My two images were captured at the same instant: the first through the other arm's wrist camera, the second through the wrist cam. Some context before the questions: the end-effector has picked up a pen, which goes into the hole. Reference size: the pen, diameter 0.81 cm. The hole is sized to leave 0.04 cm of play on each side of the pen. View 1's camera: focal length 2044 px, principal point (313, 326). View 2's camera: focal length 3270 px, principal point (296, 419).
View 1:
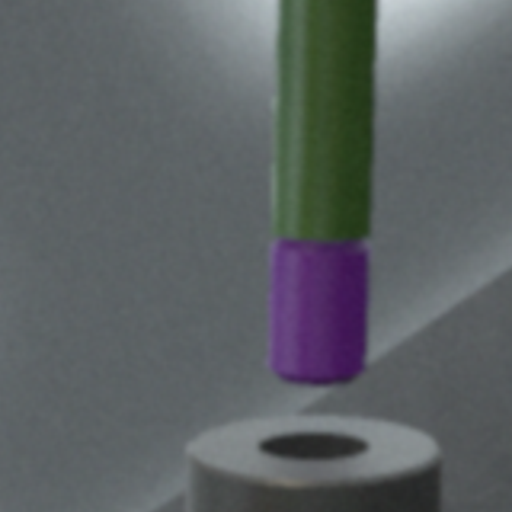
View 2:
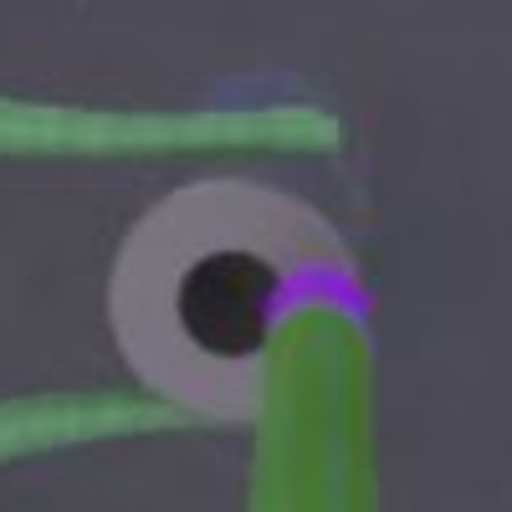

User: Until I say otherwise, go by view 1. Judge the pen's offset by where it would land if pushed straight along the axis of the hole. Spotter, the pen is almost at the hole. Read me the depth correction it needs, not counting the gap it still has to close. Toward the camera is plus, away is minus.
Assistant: +7.1 mm
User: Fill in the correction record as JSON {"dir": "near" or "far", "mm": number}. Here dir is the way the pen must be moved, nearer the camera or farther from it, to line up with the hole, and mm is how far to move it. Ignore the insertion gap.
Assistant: {"dir": "near", "mm": 7.1}
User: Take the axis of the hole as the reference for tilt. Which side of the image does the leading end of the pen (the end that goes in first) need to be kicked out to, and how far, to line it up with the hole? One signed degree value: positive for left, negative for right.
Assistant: -2°
